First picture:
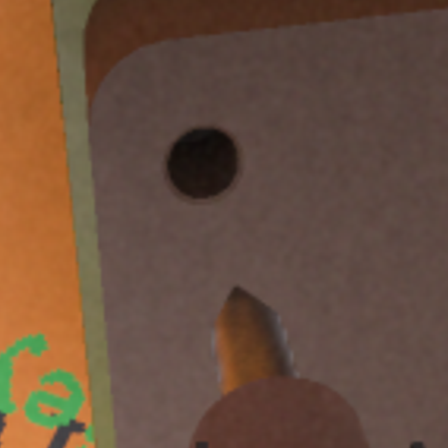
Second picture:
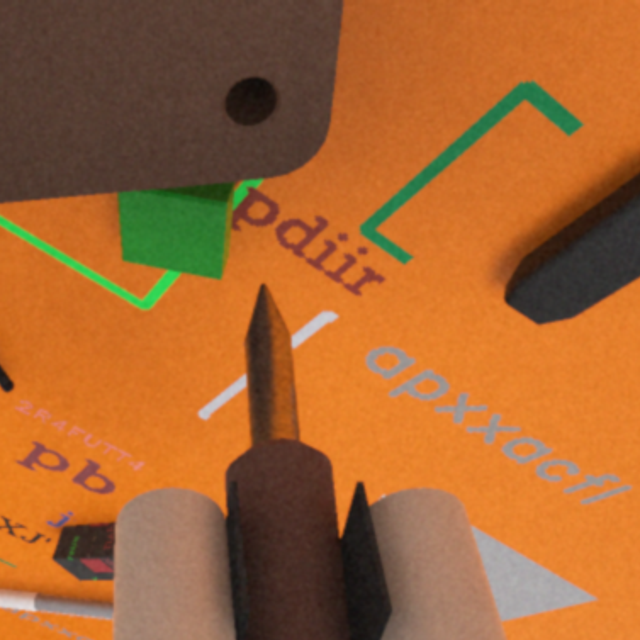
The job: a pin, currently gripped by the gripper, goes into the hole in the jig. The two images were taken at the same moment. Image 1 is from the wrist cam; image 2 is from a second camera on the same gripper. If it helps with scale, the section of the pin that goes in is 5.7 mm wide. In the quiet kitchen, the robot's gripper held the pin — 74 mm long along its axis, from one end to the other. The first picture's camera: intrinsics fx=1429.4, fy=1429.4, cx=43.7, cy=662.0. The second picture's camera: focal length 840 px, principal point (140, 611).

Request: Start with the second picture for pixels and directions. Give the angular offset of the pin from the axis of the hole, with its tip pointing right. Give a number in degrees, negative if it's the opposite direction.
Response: 0
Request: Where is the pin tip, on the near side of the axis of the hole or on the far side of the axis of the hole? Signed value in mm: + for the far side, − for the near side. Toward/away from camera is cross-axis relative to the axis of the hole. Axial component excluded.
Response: 0.7
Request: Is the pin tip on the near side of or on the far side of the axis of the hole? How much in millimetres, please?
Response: 0.7 mm to the far side
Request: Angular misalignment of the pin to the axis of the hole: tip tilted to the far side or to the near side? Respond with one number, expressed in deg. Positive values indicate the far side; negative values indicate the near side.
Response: 0
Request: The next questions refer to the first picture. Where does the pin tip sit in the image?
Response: (236, 290)
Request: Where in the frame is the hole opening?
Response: (203, 165)
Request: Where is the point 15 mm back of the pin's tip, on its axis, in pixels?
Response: (257, 375)
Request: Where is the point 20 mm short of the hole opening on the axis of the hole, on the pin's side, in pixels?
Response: (222, 245)
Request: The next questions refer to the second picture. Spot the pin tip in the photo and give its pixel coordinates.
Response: (263, 285)
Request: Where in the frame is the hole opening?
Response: (251, 104)
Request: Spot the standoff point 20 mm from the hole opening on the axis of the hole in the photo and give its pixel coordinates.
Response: (259, 214)
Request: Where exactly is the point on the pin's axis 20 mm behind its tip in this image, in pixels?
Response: (274, 422)
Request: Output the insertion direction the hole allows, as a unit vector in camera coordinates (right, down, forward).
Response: [0.00, -0.93, 0.38]
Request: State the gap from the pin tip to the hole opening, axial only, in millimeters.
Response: 31.0
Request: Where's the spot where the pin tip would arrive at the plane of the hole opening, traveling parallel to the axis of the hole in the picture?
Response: (250, 109)
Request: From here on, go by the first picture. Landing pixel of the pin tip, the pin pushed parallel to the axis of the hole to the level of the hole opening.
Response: (204, 158)
